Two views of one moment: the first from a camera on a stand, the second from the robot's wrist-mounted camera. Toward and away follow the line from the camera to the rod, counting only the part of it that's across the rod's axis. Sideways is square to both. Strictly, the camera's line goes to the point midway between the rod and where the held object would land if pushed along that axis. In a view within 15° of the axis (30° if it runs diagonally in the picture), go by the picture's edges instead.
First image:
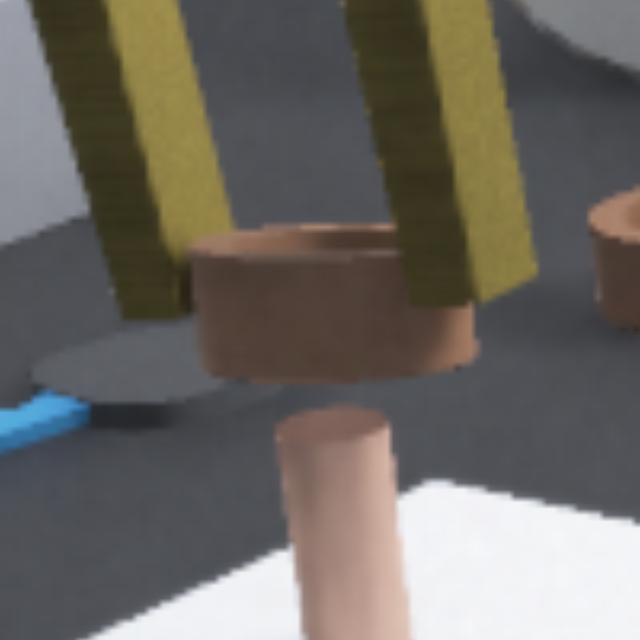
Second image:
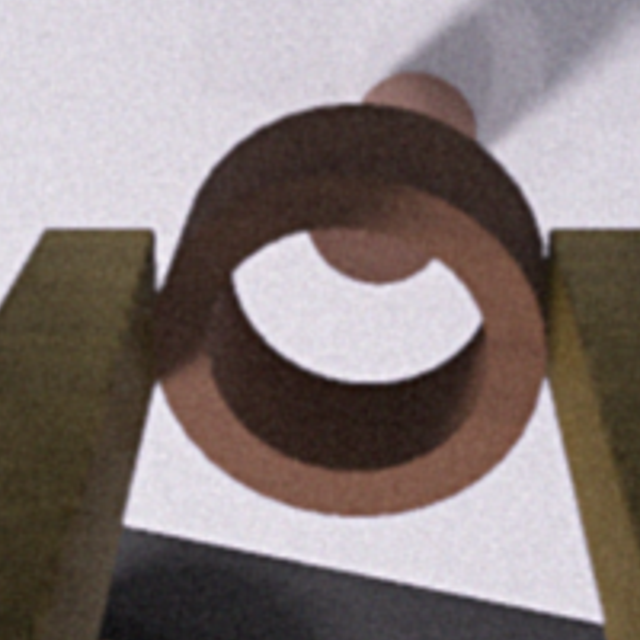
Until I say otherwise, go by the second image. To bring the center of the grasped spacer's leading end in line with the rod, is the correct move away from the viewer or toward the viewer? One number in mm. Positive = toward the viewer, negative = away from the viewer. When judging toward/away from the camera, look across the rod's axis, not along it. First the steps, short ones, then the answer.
The second image: leading end at (362, 269), rod at (375, 217)
The first image: leading end at (338, 362), rod at (331, 425)
Let g be the gap along the axis, d the offset away from the second image's camera, and s the offset to the right in the second image
s ≈ 0.6 mm
In the second image it looks 3.6 mm out along the axis: 0.32 g + 0.95 d - 0.01 s = 3.6
In the first image it looks 5.7 mm out along the axis: 0.95 g + 0.17 d + 0.28 s = 5.7
Solving: g = 5.5 mm, d = 2.0 mm
Final answer: 2.0
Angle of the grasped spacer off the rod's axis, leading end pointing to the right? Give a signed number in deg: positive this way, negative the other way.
-6
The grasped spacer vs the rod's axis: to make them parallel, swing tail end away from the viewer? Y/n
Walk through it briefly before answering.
Leading end at (362, 269)
10 mm back along its center line: (349, 343)
If it were straight, that would be at (340, 319)
The difference has a component of 19.5 px away from the viewer
At about 14.69 px/mm, that's 19.5 / 14.69 = 1.3 mm
Its tail end leans asin(1.3 / 10) = 7° that way, so its leading end points toward the viewer
Final answer: no
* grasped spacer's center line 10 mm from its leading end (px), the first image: (331, 255)
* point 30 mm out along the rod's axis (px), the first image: (291, 111)
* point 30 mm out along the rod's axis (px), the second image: (303, 374)
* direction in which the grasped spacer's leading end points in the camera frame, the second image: [0.09, -0.45, 0.89]
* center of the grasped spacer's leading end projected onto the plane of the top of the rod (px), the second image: (373, 244)
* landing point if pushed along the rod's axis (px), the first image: (345, 418)
